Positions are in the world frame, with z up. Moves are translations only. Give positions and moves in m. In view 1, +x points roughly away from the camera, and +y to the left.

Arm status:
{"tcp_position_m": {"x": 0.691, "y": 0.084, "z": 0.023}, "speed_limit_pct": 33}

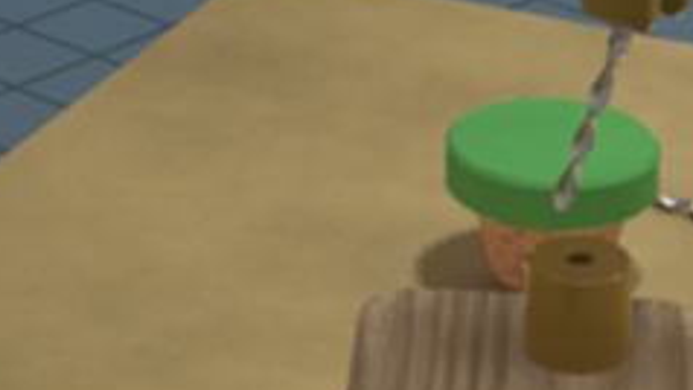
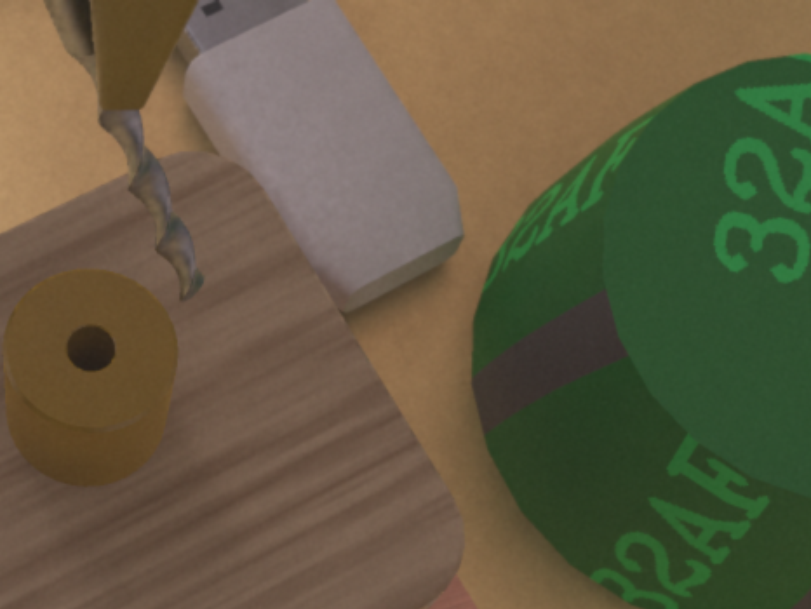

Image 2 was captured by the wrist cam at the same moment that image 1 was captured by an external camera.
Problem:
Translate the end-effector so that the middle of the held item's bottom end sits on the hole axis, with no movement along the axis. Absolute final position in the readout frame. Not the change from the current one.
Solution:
{"x": 0.699, "y": 0.081, "z": 0.023}
